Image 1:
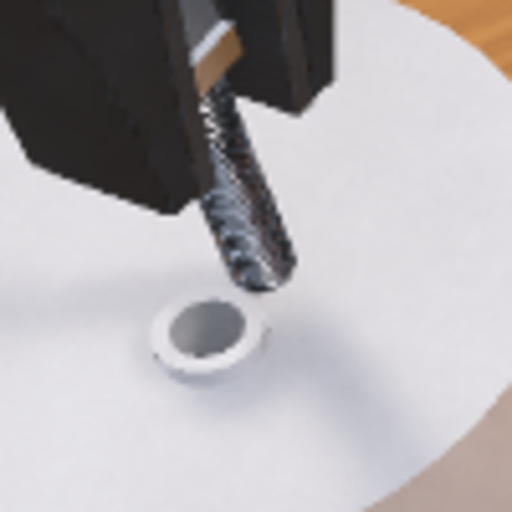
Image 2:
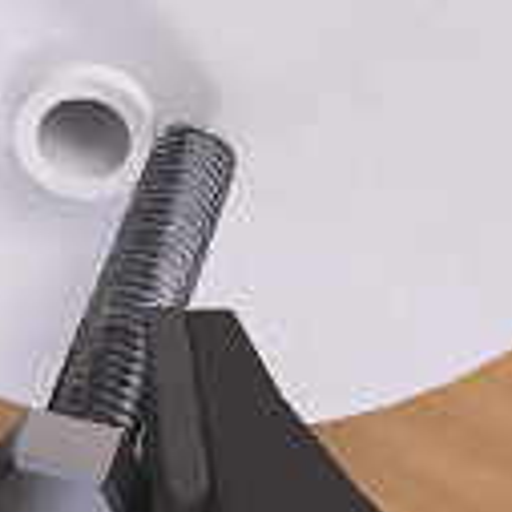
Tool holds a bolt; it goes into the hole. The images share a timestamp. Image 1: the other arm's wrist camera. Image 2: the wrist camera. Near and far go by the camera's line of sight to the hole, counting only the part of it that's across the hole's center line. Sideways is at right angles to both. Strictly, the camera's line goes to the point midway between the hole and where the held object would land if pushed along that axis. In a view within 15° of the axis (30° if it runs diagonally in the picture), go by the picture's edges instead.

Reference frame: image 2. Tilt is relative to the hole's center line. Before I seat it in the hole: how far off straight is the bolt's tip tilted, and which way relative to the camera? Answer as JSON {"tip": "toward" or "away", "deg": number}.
{"tip": "toward", "deg": 6}
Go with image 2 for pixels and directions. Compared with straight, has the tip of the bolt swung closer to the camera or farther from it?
closer
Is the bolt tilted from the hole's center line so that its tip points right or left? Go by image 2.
Right
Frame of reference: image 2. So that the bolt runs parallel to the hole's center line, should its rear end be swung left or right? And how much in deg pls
Right, 9°
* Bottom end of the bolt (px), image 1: [262, 265]
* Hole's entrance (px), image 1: [207, 328]
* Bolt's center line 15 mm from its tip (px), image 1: [214, 149]
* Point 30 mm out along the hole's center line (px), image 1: [112, 21]
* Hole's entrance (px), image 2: [83, 139]
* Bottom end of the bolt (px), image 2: [195, 156]
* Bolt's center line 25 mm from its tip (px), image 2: [80, 457]
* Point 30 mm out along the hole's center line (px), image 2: [21, 479]
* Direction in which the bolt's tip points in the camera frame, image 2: [0.27, -0.45, 0.85]
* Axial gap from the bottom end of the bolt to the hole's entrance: 0.6 mm
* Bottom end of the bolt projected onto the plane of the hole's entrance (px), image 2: [196, 150]
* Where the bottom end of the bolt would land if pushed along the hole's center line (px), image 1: [264, 271]
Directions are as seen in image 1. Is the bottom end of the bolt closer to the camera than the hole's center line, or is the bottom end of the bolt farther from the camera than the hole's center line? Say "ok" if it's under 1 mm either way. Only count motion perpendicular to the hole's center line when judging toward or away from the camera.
Farther
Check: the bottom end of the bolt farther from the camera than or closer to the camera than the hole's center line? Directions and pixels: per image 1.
Farther
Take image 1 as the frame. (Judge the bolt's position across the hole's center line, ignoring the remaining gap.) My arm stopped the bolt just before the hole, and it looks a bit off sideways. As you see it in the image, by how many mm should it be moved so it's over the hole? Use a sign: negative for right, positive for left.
+4.9 mm
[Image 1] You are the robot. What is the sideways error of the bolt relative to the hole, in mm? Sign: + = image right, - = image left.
+4.9 mm
